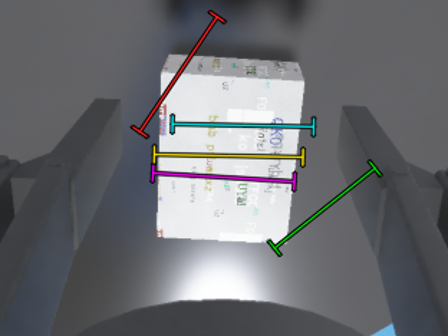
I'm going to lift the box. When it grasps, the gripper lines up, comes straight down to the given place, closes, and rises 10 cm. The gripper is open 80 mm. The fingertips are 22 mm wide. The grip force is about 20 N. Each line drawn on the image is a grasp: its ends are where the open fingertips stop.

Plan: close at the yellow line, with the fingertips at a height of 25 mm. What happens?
It's held firmly, and lifts cleanly.
